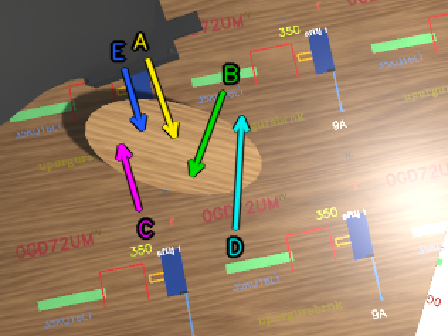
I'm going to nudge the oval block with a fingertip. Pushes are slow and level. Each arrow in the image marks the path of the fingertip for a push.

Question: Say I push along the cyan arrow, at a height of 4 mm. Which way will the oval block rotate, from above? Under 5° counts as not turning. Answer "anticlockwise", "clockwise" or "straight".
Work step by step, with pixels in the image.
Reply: The push goes from (235, 228) to (241, 118).
In the image, it goes mostly up.
The center of mass is at (176, 145).
The push's line passes right of the center of mass.
Pushing up, right of the center of mass, turns it counterclockwise.
Answer: anticlockwise
